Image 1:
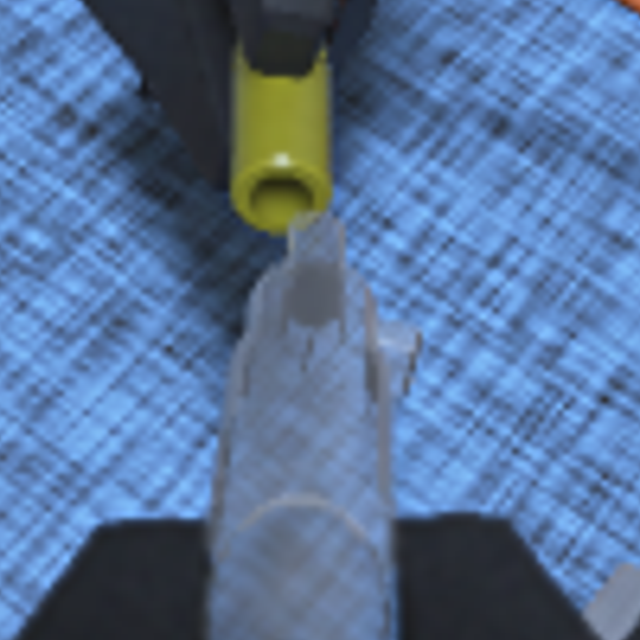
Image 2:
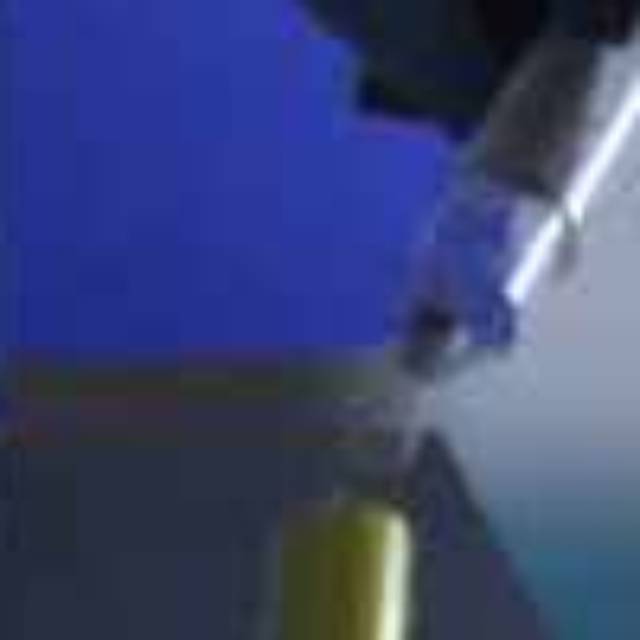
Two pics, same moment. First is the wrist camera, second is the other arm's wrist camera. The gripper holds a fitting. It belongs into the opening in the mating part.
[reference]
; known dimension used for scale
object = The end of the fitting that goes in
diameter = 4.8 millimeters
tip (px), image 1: (316, 235)
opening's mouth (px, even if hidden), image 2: (342, 535)
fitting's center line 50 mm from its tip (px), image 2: (592, 79)
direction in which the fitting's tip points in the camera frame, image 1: [0.04, -0.31, 0.95]

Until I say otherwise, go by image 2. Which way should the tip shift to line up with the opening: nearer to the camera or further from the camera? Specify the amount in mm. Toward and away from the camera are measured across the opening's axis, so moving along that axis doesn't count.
further, 2.6 mm

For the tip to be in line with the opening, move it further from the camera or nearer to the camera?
further
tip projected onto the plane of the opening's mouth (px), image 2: (367, 511)
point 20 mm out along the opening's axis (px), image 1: (281, 371)
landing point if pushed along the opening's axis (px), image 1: (315, 191)
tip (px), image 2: (372, 446)
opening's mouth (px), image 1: (281, 199)
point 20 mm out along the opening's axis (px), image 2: (360, 315)

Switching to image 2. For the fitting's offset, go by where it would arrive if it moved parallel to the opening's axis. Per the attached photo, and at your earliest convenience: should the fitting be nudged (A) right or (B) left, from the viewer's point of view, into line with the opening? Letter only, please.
B
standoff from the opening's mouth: 5.5 mm
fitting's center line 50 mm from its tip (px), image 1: (299, 560)

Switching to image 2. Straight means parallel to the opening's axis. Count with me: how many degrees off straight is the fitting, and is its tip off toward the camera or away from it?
6.2 degrees, toward the camera.

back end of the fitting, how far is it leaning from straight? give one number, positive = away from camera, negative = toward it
+6.2°

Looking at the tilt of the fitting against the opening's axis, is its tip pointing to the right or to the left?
left

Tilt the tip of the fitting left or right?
Right
